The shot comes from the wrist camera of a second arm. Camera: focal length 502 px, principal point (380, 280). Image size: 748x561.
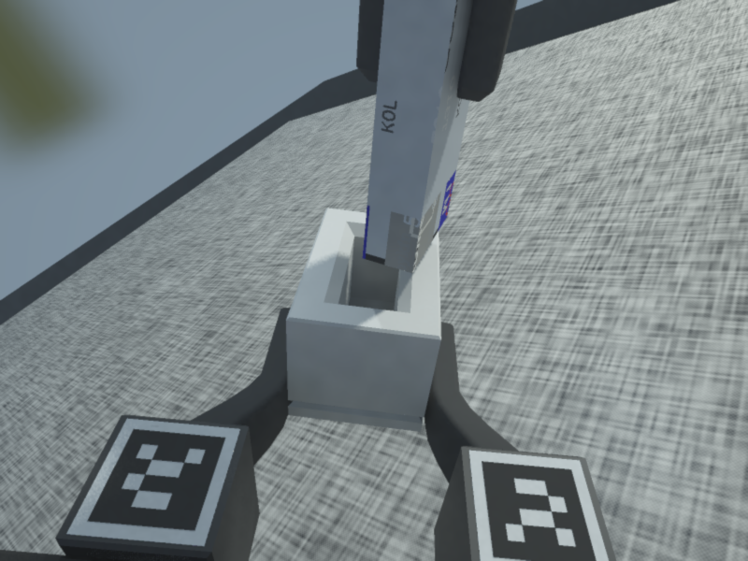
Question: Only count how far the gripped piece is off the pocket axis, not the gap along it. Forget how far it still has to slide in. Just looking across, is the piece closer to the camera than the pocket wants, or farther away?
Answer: farther away

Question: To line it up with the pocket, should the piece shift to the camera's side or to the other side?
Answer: the camera's side

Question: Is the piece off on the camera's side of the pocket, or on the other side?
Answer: the other side

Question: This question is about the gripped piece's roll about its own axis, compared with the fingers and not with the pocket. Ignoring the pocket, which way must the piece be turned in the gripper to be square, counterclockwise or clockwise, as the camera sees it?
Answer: It must be turned counterclockwise in the gripper.

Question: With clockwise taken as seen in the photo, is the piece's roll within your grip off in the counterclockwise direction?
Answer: No

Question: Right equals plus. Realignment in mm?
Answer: -5.3 mm

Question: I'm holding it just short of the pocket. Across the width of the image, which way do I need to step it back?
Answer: To the left.

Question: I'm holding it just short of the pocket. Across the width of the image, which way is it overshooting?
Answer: To the right.

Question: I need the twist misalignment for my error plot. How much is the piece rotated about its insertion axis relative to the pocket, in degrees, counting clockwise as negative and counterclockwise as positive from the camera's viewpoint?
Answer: -17°

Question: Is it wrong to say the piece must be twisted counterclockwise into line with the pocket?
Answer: No

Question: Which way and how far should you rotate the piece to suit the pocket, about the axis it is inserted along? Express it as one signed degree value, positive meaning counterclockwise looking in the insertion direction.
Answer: +17°
